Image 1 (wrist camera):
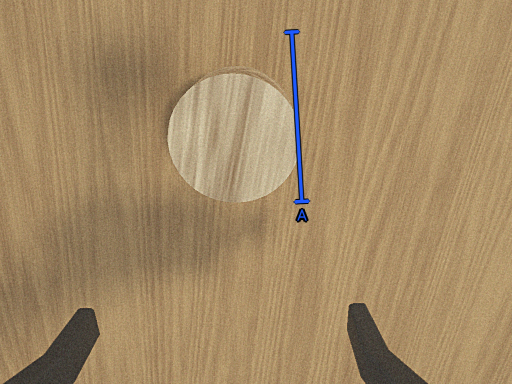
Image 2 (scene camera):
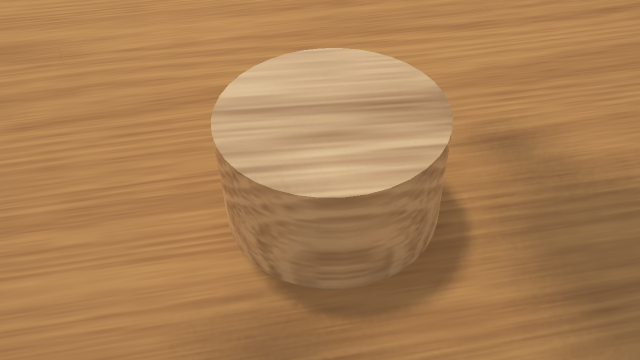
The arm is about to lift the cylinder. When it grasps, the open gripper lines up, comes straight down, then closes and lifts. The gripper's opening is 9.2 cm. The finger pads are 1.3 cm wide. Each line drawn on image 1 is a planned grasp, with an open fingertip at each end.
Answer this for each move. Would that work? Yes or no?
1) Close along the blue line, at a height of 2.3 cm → No
